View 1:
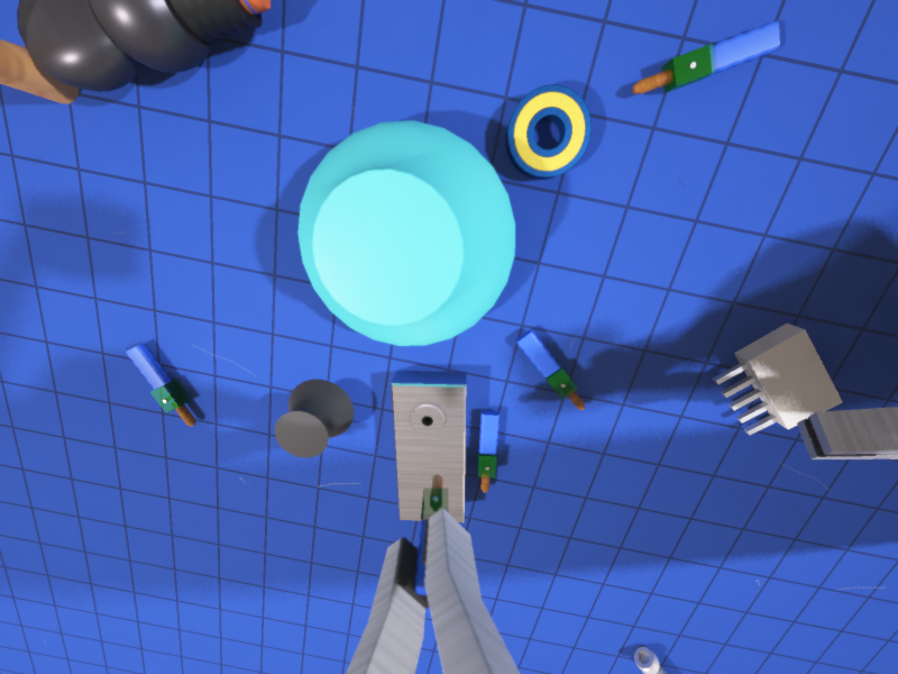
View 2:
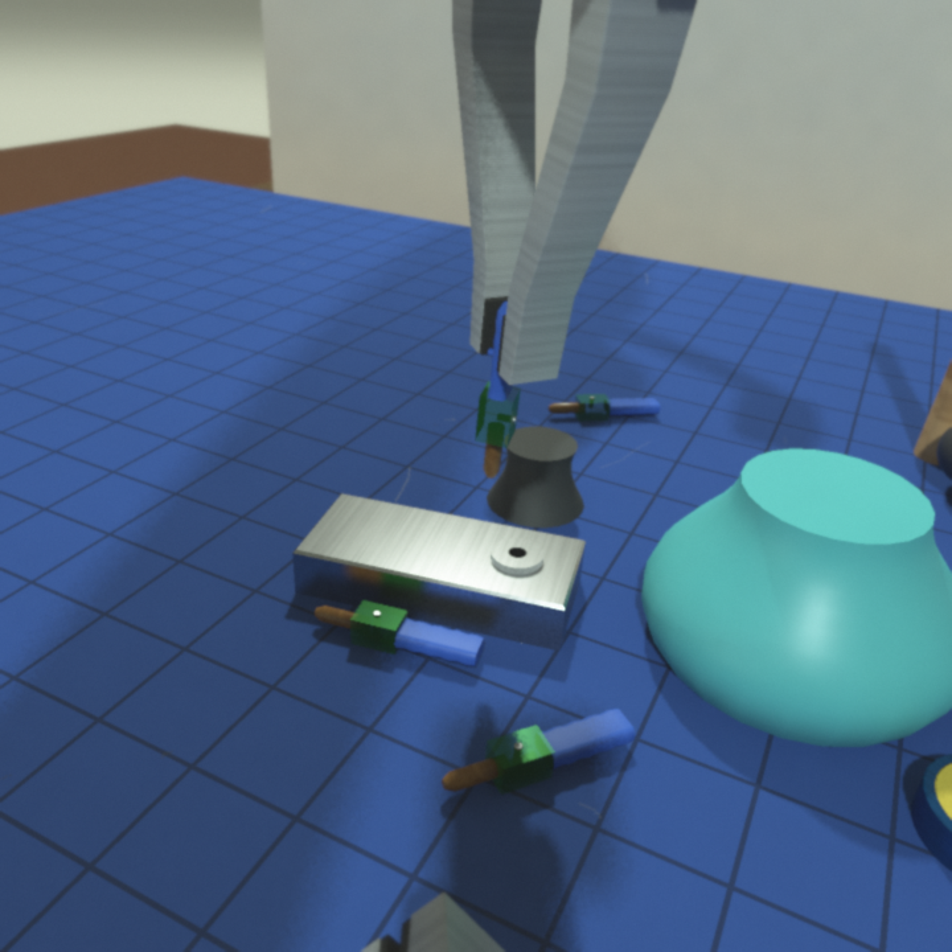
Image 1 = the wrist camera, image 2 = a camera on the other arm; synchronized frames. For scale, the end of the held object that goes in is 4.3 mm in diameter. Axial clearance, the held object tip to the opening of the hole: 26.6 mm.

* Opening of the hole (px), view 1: (427, 421)
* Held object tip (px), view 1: (437, 476)
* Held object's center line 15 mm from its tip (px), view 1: (435, 504)
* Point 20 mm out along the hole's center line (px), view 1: (421, 448)
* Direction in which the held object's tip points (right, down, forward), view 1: [0.00, -0.27, 0.96]
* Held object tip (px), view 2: (490, 475)
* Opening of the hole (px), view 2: (517, 552)
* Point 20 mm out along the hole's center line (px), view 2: (523, 490)
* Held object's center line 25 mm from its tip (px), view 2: (500, 390)
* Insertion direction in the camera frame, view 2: [-0.05, 0.87, 0.50]
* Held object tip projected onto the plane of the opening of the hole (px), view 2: (485, 560)
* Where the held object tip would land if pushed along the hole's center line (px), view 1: (442, 436)

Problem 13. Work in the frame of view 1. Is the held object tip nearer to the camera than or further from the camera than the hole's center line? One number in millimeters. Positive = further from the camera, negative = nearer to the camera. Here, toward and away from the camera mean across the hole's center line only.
6.4

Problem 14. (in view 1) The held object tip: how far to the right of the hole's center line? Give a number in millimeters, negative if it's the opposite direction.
7.8

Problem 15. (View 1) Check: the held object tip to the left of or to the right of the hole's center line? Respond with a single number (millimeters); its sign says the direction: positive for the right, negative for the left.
7.8
